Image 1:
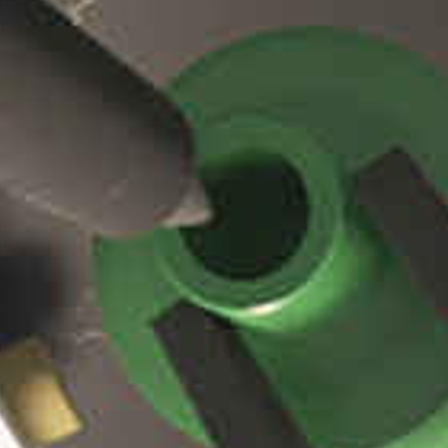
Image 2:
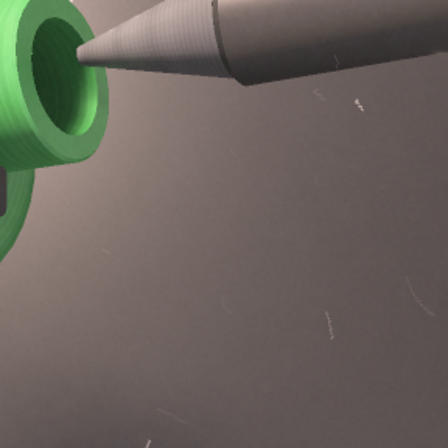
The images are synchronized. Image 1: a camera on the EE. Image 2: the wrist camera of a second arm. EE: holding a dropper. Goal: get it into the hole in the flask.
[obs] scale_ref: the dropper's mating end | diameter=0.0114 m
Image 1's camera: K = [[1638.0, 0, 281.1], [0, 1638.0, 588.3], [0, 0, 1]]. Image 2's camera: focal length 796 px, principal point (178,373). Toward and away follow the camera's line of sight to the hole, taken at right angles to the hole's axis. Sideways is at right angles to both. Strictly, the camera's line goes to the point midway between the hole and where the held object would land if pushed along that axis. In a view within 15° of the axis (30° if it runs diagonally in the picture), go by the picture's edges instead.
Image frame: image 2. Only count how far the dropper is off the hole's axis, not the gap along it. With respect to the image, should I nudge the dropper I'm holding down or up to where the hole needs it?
down

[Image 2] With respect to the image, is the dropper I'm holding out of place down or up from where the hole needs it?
up

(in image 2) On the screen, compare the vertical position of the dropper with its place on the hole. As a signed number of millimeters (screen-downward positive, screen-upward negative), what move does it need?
+2 mm

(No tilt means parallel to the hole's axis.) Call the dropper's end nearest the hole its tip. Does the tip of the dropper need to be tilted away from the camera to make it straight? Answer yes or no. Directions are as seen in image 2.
yes

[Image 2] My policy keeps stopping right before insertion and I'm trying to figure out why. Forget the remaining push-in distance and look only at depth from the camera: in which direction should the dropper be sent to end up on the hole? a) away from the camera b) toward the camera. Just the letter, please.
b
